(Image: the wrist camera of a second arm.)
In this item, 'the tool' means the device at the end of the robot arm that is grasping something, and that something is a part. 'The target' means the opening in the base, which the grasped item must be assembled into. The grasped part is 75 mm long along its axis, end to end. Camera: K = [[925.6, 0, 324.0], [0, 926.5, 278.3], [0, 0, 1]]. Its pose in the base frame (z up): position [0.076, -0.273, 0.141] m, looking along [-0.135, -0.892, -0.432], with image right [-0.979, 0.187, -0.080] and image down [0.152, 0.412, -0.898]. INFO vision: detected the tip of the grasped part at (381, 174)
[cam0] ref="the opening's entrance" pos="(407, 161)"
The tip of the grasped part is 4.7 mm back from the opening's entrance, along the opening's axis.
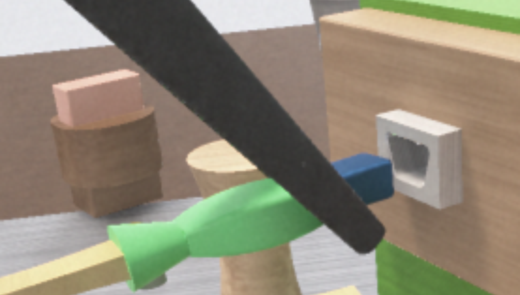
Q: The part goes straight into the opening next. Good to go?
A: Not yet. Swing the part's back end 10 degrees towards the camera, pivoting on its tip. Twist it 9 degrees clockwise, as seen from its back end. Shift the part 1.0 mm up in the image and 1.9 mm towards the camera. Then guide it straight in.
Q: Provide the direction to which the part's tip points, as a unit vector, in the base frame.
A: [-0.97, -0.22, 0.09]
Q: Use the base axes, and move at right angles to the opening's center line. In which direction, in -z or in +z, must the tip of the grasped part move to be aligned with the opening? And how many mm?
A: +z, 1.7 mm
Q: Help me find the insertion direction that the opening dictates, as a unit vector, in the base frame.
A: [-0.93, -0.36, 0.00]
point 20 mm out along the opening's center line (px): (310, 189)
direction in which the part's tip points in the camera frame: [0.90, -0.32, 0.29]
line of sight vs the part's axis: 68 degrees
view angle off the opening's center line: 56 degrees
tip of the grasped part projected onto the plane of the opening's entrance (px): (402, 168)
